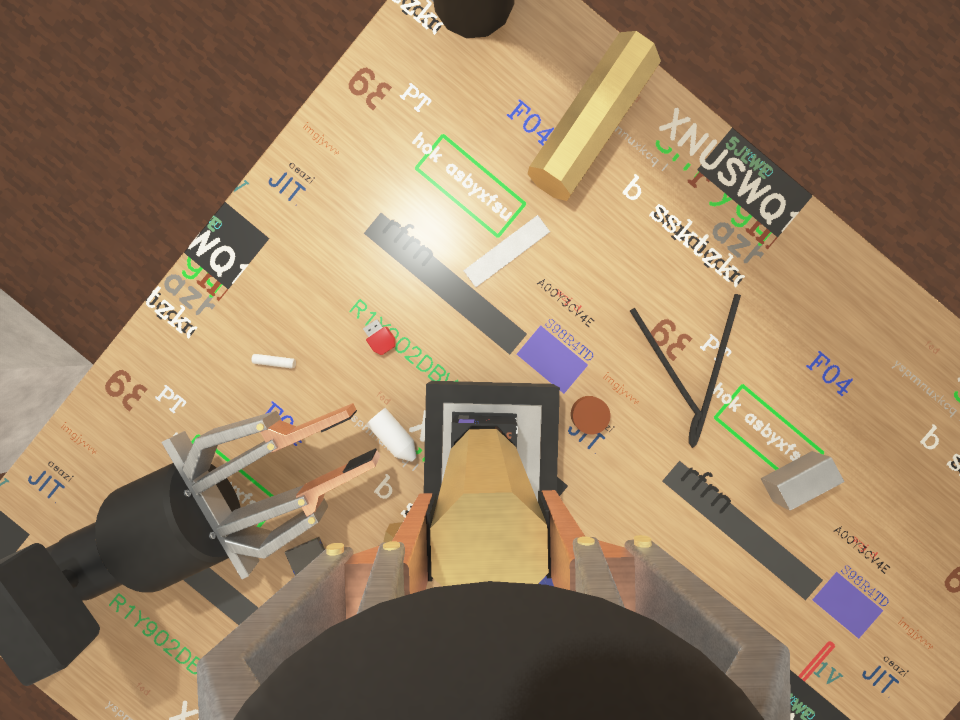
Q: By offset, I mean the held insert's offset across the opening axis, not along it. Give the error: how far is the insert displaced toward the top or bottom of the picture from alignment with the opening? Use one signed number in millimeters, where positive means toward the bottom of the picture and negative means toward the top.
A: -6 mm
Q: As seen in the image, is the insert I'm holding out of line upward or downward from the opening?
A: upward
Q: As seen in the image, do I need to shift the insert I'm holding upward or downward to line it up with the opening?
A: downward
